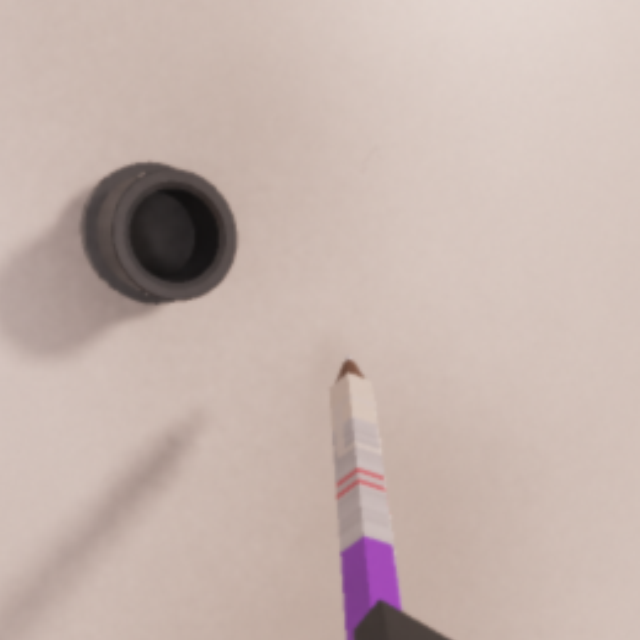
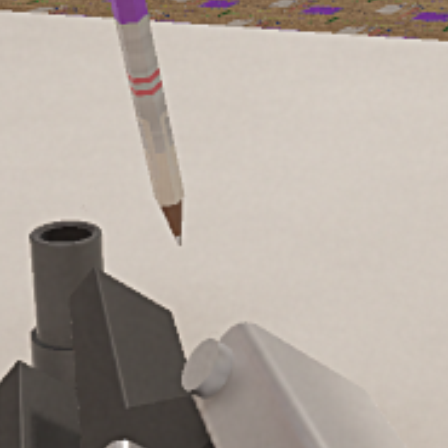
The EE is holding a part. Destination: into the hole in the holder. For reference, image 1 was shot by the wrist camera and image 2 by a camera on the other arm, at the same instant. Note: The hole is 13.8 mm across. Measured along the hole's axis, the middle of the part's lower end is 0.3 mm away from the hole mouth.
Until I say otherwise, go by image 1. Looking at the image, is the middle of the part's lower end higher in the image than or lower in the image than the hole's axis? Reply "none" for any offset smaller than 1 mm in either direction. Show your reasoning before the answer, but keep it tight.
Leading end at [348, 356], hole at [175, 236]
Gap along the axis ≈ 0.3 mm
Pushed straight in, it lands at [347, 356]
Its miss has a component of 123.4 px toward the bottom of the picture
Scale that way ≈ 6.59 px/mm
Offset = 123.4 / 6.59 = 18.7 mm
So: lower
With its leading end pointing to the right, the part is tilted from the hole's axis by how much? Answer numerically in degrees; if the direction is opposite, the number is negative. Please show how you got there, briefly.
Leading end at [348, 356]
50 mm back along its center line: [362, 502]
If it were straight, that would be at [443, 392]
The difference has a component of 74.6 px to the left
At about 7.28 px/mm, that's 74.6 / 7.28 = 10.2 mm
Its tail end leans asin(10.2 / 50) = 12° that way, so its leading end points to the right
So: +12
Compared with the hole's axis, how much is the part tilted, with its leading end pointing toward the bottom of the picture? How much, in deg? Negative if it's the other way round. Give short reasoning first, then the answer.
Leading end at [348, 356]
50 mm back along its center line: [362, 502]
If it were straight, that would be at [443, 392]
The difference has a component of 110.4 px toward the bottom of the picture
At about 7.63 px/mm, that's 110.4 / 7.63 = 14.5 mm
Its tail end leans asin(14.5 / 50) = 17° that way, so its leading end points toward the top of the picture
So: -17
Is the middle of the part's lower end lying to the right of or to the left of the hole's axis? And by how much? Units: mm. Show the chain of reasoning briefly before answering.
Leading end at [348, 356], hole at [175, 236]
Gap along the axis ≈ 0.3 mm
Pushed straight in, it lands at [347, 356]
Its miss has a component of 167.3 px to the right
Scale that way ≈ 6.22 px/mm
Offset = 167.3 / 6.22 = 26.9 mm
So: right, 26.9 mm
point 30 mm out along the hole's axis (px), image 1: [204, 238]
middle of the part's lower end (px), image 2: [180, 245]
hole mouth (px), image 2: [65, 232]
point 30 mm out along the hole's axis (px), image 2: [58, 119]
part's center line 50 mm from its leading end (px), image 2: [143, 76]
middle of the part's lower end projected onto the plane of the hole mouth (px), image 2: [180, 246]
